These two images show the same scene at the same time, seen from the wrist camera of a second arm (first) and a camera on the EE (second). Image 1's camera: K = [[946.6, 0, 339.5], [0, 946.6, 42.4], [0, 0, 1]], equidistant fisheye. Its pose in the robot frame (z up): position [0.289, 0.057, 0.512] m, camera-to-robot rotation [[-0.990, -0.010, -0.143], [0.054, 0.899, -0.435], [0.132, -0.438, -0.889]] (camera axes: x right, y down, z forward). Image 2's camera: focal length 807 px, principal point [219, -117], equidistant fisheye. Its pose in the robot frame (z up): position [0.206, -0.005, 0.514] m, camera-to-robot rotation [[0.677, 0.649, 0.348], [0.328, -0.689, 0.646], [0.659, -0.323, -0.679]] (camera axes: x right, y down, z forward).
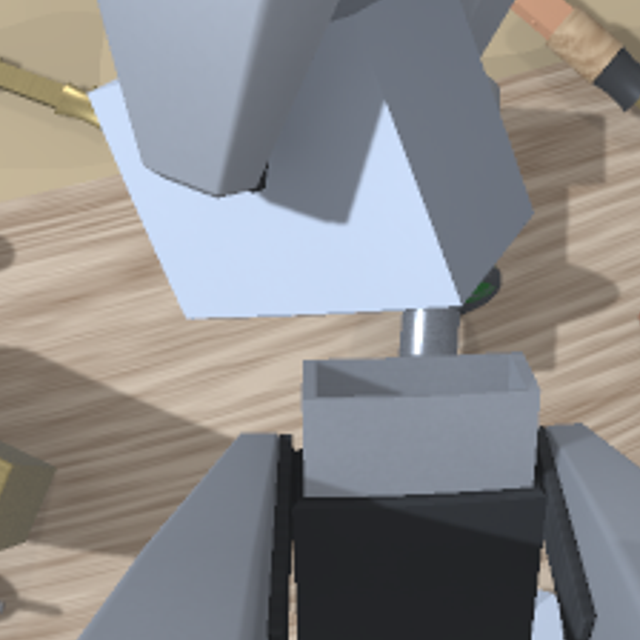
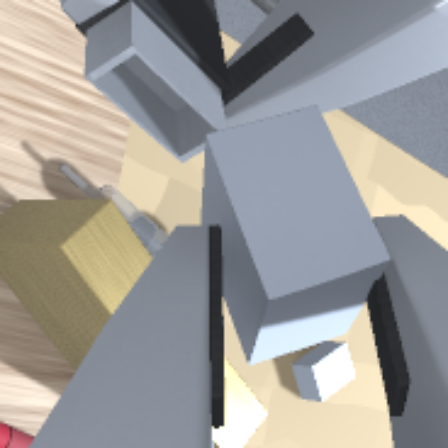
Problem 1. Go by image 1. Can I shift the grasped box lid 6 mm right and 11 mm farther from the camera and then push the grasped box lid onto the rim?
No. Tilt the grasped box lid's back end 20.0° right and 2.3° farther from the camera, pivoting on its leading end. Turn it 35.2° counterclockwise, as seen from its back end. Then make that move, and push it straight on.
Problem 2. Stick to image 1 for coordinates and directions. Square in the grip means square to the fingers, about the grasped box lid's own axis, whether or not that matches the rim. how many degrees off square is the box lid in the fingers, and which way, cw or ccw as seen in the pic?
3.6° cw
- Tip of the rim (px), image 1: [418, 376]
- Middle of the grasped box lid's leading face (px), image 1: [354, 273]
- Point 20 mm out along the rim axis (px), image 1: [420, 200]
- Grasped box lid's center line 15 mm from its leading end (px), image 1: [294, 124]
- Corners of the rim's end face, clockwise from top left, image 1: [302, 359], [522, 351], [540, 389], [301, 400]
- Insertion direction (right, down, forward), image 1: [0.01, 0.99, 0.12]
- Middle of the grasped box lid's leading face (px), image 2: [253, 173]
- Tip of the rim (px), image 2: [158, 108]
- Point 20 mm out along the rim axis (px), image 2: [165, 200]
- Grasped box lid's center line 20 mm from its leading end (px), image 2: [302, 294]
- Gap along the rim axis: 16 mm
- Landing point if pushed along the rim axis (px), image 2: [238, 101]
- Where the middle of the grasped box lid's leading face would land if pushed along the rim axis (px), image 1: [355, 427]
